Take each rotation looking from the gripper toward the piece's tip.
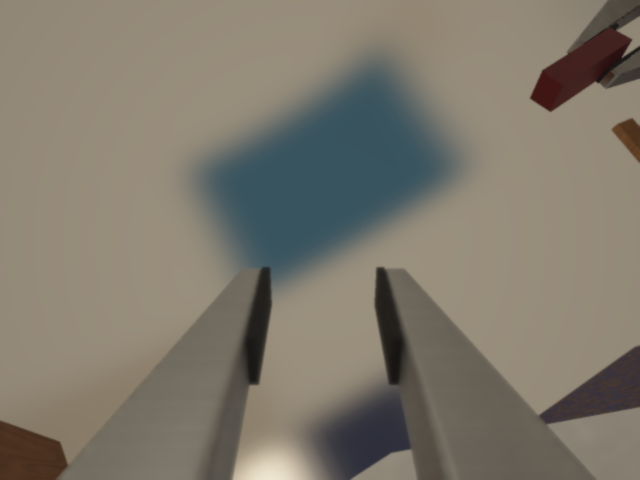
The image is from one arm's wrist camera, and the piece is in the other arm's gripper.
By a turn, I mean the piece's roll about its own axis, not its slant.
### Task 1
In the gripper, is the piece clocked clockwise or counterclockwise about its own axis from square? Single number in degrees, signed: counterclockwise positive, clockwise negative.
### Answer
-12
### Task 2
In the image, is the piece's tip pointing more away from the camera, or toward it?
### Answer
Toward
